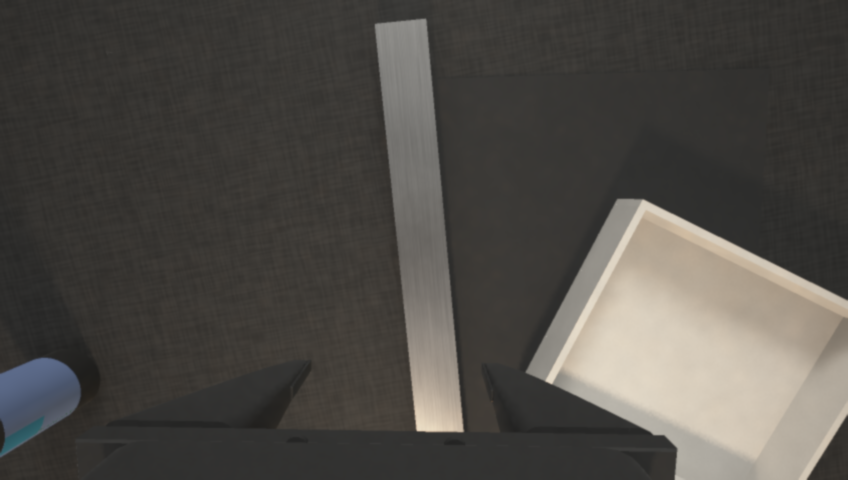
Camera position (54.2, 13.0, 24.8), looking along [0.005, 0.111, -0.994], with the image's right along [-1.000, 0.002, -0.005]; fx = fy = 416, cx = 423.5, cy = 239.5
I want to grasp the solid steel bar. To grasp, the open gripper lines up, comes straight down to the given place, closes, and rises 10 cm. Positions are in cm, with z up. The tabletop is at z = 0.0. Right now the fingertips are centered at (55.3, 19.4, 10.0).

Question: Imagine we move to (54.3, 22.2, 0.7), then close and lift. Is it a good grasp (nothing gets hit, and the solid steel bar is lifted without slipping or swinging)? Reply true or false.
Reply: false
